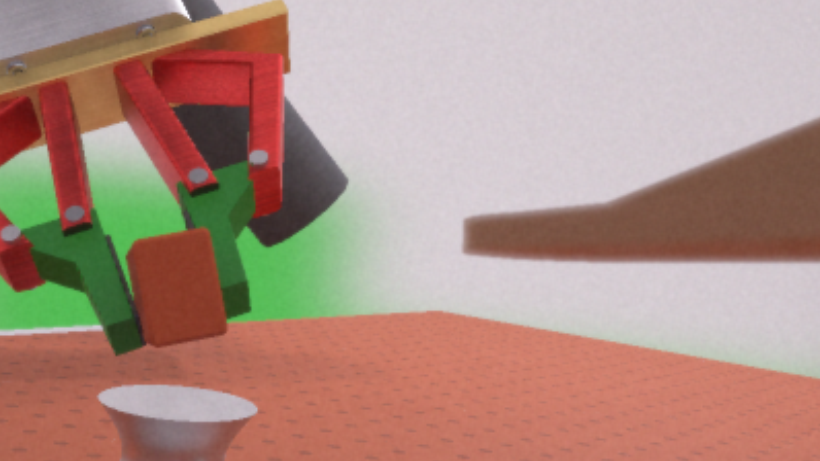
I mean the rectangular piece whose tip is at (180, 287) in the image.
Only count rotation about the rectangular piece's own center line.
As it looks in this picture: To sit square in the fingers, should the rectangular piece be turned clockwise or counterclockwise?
counterclockwise

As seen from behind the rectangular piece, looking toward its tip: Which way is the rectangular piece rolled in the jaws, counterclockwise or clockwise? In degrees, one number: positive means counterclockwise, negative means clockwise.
+7

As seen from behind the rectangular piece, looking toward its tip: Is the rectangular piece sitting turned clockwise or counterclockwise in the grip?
counterclockwise

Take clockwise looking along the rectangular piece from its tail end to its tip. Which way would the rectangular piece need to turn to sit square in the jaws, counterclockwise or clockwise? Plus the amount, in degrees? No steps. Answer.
clockwise, 7°
